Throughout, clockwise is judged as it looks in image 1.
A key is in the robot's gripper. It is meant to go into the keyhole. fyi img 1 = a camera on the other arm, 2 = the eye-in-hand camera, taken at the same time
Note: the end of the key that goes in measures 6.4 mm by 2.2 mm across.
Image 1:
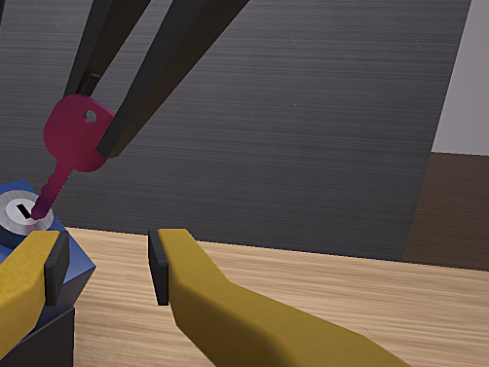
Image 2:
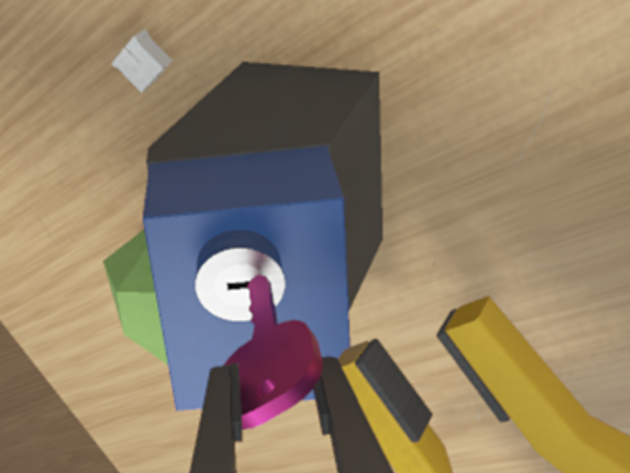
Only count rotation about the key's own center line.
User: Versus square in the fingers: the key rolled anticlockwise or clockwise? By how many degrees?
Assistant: anticlockwise, 28.0°
